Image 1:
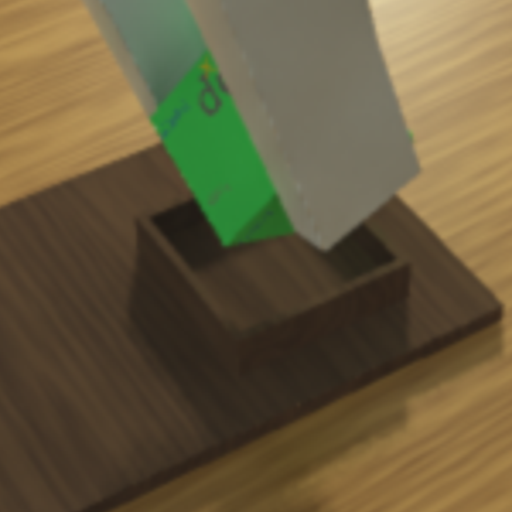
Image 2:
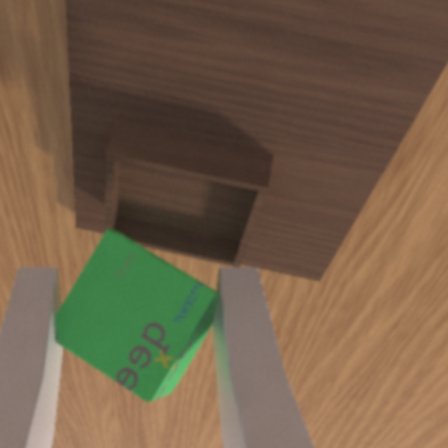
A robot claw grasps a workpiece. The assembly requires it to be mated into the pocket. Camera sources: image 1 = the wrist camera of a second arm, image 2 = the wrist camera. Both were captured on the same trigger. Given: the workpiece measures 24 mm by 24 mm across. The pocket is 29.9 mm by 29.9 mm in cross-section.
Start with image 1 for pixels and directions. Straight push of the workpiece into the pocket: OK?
Not yet. Swing the workpiece's back end 34° to the left and 2° away from the viewer, pivoting on its leading end. Turn it 5° clockwise, as seen from its back end. Shift the workpiece 5 mm to the right. Then guide it straight in.
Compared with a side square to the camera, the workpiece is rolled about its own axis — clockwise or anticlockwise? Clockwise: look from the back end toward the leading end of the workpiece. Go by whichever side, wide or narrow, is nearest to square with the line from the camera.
clockwise
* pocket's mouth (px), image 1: x=271, y=237
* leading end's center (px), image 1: x=238, y=176
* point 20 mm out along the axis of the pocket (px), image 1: x=272, y=147
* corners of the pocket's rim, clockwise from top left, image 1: x=147, y=217, x=299, y=153, x=398, y=259, x=241, y=331
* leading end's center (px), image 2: x=172, y=264
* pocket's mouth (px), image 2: x=178, y=215
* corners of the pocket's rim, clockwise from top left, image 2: x=113, y=159, x=258, y=190, x=233, y=263, x=111, y=236
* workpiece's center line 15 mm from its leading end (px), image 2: x=134, y=328
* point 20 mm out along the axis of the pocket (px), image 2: x=159, y=294
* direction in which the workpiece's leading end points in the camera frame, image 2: [0.51, -0.86, 0.00]
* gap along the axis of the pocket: 16 mm
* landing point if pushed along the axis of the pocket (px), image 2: x=186, y=202
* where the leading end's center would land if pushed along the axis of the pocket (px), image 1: x=239, y=246
